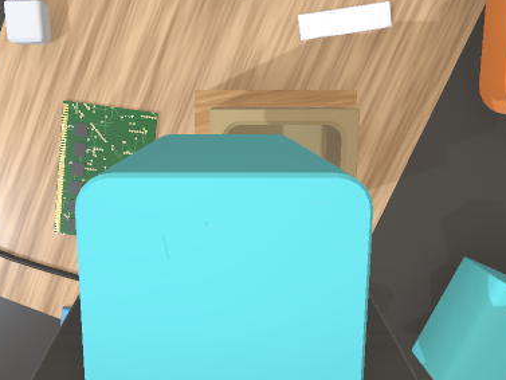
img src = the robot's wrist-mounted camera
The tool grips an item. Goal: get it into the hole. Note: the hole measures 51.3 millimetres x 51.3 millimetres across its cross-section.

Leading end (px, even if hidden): [224, 204]
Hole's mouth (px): [283, 182]
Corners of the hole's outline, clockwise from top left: [225, 125], [343, 125], [338, 238], [225, 238]
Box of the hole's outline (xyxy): [225, 125, 343, 238]
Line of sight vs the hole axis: 13°
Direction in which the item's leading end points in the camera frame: [0.00, -0.17, 0.99]
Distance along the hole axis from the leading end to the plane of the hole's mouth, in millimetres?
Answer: Unclear when looking along the axis: probably 28 to 49 mm. A look from the side would settle it.
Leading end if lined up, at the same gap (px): [297, 203]
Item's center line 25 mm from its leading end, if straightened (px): [224, 223]
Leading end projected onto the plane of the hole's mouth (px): [224, 183]
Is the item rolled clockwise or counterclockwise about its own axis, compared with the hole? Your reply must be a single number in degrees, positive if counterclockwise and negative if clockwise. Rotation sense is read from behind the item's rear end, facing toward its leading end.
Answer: 0
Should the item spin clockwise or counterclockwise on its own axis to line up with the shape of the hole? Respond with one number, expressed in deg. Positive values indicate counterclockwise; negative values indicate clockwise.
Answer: 0
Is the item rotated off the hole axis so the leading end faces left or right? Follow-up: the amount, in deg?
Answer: 0°
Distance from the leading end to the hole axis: 26.4 mm
